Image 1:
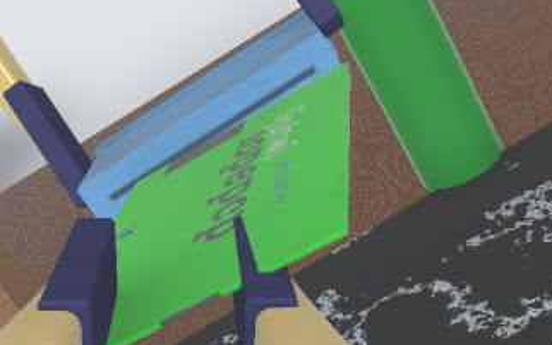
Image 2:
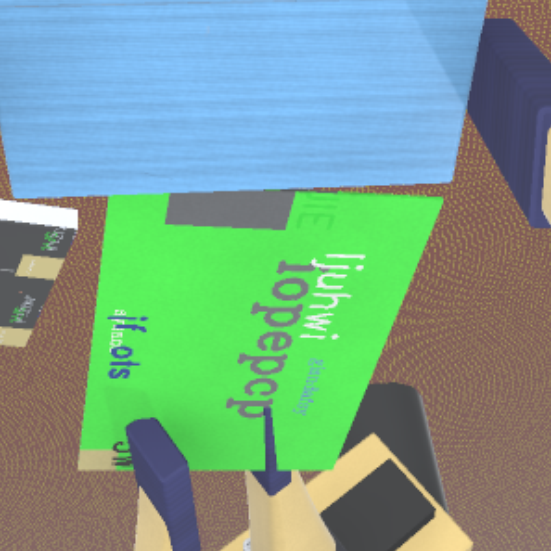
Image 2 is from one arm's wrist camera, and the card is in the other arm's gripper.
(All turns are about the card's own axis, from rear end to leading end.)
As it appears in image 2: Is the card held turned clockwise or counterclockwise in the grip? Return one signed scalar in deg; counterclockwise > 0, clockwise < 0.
-32
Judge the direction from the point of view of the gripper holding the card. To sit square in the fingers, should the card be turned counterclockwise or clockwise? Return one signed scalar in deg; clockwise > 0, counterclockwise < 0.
+32
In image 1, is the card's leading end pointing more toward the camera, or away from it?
away
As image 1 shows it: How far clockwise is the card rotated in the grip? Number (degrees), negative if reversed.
-32
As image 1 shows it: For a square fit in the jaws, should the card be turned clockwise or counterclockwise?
clockwise
